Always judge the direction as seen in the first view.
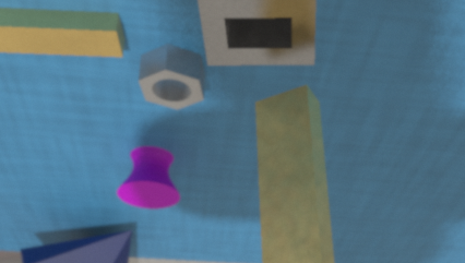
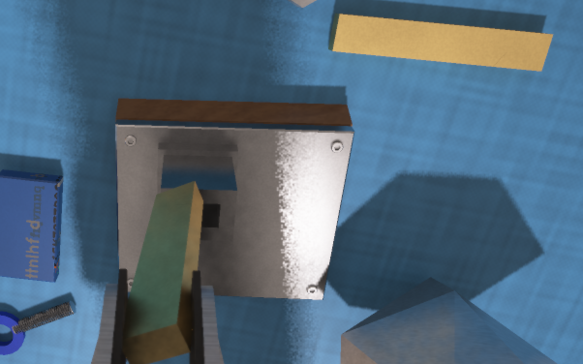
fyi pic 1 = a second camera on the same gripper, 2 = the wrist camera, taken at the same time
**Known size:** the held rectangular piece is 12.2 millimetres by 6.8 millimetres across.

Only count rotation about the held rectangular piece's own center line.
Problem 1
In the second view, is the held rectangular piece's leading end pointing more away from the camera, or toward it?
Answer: Away

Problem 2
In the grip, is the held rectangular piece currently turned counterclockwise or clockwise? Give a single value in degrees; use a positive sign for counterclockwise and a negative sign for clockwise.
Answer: 24
